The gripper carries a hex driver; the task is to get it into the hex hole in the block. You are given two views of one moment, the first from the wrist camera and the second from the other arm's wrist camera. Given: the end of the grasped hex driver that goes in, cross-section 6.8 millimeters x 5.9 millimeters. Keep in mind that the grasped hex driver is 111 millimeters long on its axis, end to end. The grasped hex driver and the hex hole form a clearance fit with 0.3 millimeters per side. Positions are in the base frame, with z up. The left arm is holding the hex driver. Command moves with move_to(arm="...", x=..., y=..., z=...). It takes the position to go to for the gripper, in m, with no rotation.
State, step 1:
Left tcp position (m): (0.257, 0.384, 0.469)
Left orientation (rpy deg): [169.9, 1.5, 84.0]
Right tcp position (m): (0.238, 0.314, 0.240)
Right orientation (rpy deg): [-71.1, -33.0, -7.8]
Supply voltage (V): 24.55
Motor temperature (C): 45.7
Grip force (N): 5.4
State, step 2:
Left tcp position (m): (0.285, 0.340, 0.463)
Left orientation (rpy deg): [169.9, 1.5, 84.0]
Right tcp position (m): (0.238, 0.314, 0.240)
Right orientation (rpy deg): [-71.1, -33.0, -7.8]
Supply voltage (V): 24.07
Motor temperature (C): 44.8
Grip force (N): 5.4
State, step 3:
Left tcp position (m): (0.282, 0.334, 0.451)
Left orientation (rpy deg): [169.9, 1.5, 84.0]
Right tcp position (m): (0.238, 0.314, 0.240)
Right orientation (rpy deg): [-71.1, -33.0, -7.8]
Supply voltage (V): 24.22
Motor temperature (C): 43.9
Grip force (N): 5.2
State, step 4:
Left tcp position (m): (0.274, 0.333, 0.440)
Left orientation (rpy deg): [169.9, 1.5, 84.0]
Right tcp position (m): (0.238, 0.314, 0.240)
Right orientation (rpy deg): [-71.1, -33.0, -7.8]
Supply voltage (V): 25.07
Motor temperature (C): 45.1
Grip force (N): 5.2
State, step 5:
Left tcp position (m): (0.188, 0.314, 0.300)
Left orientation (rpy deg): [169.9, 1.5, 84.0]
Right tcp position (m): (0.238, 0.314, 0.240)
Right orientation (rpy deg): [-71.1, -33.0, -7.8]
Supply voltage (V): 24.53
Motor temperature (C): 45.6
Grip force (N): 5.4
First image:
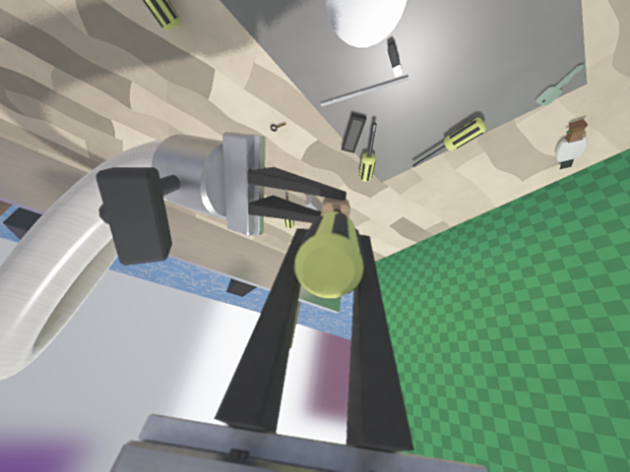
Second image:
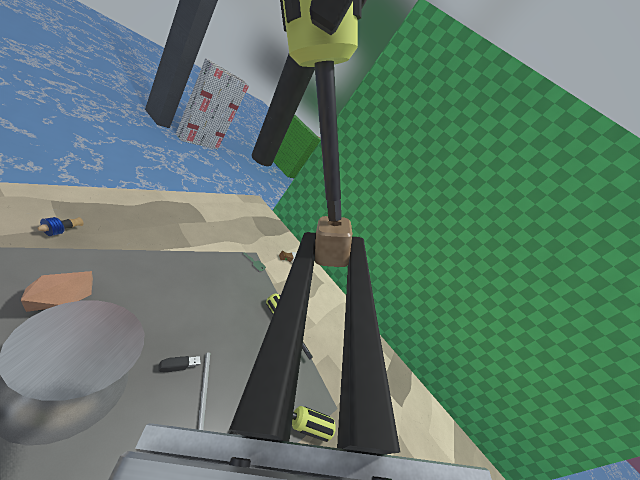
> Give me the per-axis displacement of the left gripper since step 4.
(-0.086, -0.019, -0.140)
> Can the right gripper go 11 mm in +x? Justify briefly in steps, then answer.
Now at (0.238, 0.314, 0.240)
Move by (0.011, 0.000, 0.000)
x: 0.238 + 0.011 = 0.249
y: 0.314 + 0.000 = 0.314
z: 0.240 + 0.000 = 0.240
=> move_to(arm="right", x=0.249, y=0.314, z=0.240)
